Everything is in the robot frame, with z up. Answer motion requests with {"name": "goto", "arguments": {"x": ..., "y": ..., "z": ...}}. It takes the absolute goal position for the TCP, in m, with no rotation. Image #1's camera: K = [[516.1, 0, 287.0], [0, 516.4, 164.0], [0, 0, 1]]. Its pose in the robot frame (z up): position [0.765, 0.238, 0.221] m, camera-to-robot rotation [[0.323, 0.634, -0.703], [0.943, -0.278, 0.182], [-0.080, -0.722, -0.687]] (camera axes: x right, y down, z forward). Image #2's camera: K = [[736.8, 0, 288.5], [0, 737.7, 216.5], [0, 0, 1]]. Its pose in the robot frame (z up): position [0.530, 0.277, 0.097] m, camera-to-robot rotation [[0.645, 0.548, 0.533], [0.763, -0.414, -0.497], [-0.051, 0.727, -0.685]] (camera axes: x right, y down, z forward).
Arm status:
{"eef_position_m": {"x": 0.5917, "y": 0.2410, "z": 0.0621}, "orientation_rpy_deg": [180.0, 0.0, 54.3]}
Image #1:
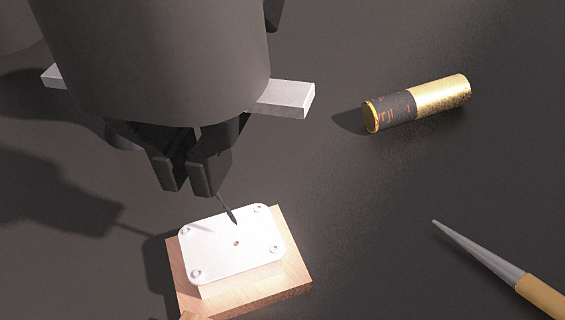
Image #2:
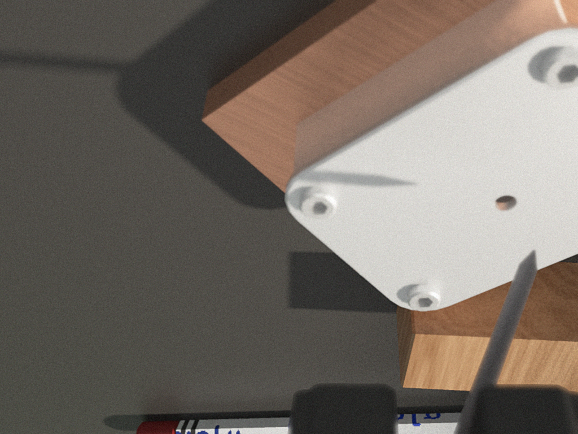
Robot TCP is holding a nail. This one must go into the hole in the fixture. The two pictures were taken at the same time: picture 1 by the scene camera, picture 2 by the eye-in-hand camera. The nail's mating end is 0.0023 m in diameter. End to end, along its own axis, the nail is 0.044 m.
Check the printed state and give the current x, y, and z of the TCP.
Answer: {"x": 0.5917, "y": 0.2410, "z": 0.0621}

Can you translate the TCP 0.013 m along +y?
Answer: {"name": "goto", "arguments": {"x": 0.5917, "y": 0.2540, "z": 0.0621}}

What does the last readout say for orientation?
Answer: [180.0, 0.0, 54.3]
